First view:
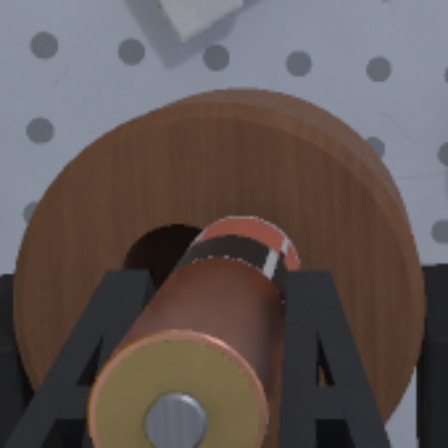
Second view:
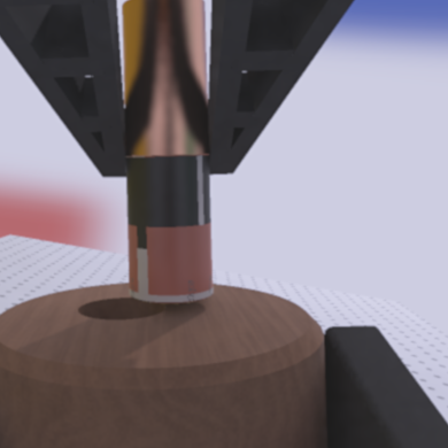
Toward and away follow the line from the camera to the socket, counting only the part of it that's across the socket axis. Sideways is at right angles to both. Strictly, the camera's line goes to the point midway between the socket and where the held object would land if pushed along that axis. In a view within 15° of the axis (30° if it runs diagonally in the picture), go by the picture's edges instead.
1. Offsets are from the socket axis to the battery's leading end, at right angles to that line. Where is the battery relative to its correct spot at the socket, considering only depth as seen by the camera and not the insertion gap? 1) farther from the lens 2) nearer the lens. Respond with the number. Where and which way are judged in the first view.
2
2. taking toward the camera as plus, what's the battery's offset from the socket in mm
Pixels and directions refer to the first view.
+5.7 mm
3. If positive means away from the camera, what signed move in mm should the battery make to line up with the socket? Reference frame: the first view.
+5.7 mm
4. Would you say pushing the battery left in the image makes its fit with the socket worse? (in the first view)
No
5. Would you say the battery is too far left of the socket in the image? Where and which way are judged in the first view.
No
